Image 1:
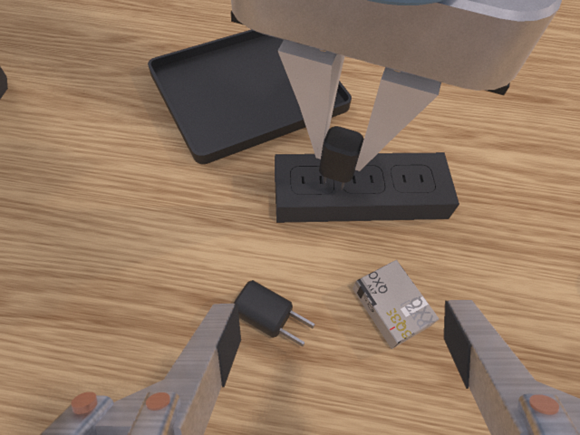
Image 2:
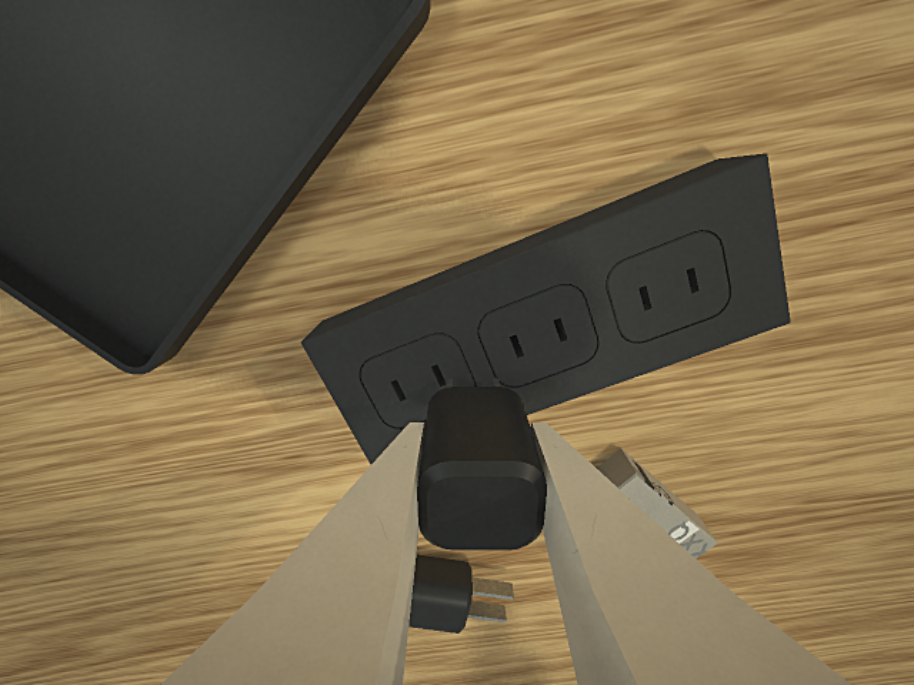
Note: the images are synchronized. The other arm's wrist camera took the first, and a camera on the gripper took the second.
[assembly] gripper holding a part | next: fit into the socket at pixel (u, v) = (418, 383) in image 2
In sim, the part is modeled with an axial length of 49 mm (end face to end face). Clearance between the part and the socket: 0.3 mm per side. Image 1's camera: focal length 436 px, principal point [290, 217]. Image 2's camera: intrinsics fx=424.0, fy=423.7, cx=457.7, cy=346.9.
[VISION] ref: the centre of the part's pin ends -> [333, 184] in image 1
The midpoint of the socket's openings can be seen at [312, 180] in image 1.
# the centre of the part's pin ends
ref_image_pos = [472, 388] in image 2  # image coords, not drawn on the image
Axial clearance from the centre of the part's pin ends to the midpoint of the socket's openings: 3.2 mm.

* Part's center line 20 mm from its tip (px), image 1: [337, 167]
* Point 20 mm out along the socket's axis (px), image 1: [314, 162]
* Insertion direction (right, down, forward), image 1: [-0.05, 0.50, 0.86]
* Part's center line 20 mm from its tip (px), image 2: [475, 426]
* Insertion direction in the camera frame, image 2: [0.00, -0.35, 0.94]
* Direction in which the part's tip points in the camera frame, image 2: [0.00, -0.36, 0.93]
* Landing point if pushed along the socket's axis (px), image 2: [472, 383]
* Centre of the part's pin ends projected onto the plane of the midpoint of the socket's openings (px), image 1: [333, 186]
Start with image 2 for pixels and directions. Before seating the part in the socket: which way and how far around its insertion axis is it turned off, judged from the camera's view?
clockwise 22.2°
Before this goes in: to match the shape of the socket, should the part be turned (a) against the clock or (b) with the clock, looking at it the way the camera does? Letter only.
a
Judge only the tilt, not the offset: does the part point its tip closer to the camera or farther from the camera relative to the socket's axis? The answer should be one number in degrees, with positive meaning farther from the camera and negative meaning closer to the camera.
-0.8
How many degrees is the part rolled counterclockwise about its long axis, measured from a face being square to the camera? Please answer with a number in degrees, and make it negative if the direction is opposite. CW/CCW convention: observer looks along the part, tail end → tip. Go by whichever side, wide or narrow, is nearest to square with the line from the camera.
-4.5
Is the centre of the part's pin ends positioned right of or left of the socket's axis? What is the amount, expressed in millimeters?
15.5 mm right
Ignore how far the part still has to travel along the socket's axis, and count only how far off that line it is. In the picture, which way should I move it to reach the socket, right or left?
left
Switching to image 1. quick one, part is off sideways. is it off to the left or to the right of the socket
to the right
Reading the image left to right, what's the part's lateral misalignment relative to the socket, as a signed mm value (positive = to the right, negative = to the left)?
+15.4 mm
